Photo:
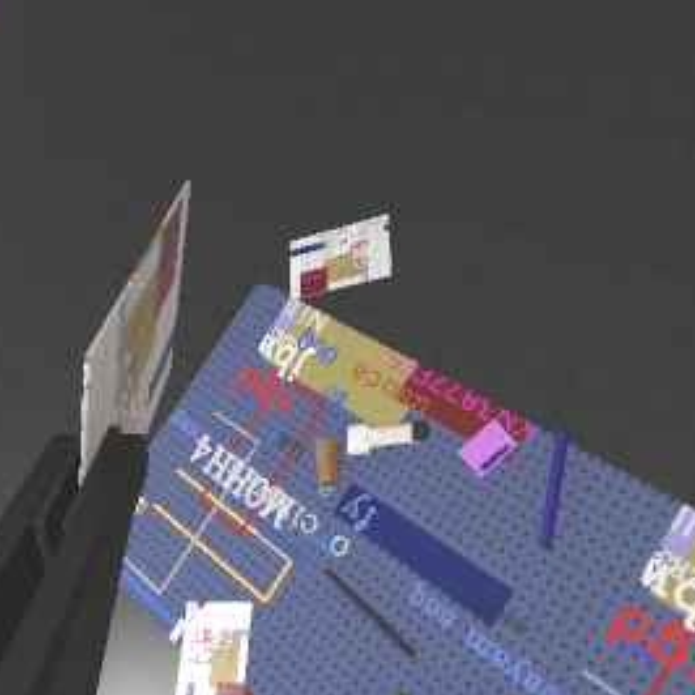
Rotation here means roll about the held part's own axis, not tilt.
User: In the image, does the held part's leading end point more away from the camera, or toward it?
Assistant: Away
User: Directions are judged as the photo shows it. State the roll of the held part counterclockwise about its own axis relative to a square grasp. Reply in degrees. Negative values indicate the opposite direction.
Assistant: -12
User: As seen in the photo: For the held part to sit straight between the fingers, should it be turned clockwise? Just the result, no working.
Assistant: No
